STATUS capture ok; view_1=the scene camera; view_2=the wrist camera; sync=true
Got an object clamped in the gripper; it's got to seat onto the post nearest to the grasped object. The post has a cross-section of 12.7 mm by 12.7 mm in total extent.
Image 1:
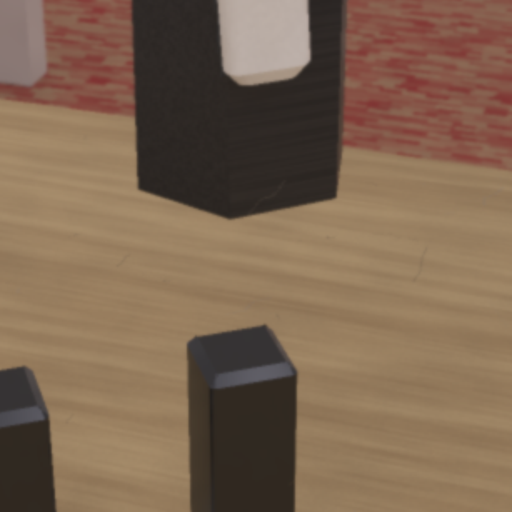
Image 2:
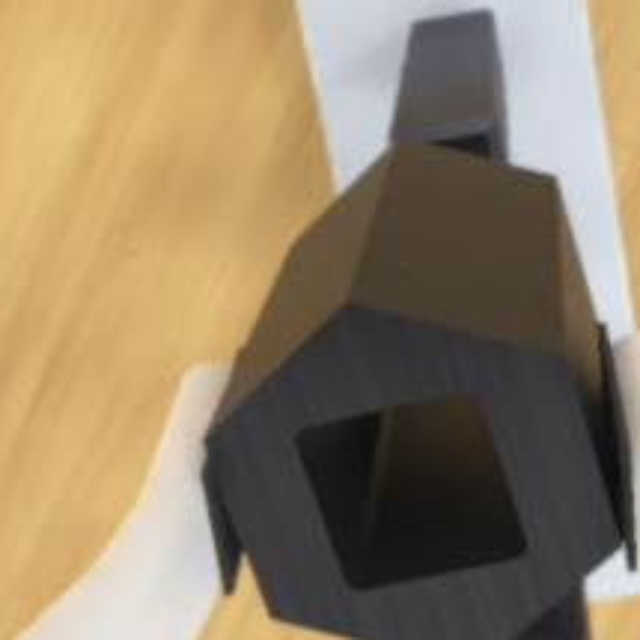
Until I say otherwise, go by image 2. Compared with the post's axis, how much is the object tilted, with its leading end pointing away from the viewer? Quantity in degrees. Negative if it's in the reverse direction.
0

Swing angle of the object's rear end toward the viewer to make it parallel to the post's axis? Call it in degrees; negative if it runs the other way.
0

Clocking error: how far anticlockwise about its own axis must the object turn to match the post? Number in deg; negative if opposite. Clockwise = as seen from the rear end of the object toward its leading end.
-6

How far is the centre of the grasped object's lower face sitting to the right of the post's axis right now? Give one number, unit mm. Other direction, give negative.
0.0

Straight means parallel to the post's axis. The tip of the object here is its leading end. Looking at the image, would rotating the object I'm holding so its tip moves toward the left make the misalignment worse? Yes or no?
No

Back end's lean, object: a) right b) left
b
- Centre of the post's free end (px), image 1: (241, 349)
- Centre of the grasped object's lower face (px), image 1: (242, 171)
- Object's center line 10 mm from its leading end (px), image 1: (242, 100)
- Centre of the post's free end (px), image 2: (451, 180)
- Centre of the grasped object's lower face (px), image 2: (444, 280)
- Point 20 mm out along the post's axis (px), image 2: (446, 249)
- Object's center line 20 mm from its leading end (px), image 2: (428, 383)
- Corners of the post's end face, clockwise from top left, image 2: (396, 143), (489, 128), (505, 216), (413, 230)
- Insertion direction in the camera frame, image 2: [0.06, -0.30, 0.95]
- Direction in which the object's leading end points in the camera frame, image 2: [0.10, -0.29, 0.95]
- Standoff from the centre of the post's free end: 27.8 mm
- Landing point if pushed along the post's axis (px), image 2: (450, 178)
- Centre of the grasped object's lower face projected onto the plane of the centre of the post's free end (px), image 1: (242, 348)

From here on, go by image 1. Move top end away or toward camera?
toward

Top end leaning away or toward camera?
away

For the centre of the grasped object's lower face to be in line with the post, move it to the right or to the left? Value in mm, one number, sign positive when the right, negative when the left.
-0.2
